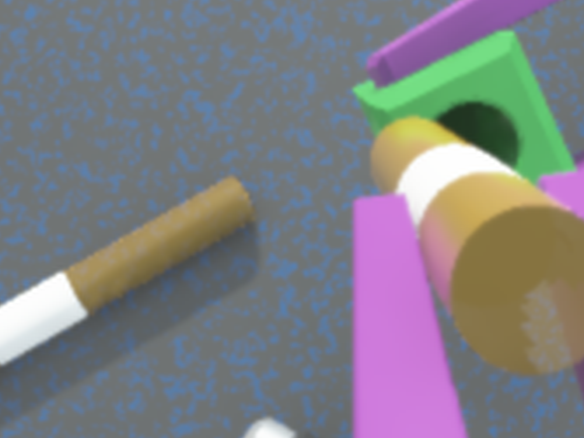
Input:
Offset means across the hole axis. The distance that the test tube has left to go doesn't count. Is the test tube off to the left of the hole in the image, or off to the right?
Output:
It's off to the left.
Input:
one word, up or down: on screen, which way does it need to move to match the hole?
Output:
up
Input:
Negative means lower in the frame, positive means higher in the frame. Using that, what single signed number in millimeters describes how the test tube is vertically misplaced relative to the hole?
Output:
-1.6 mm
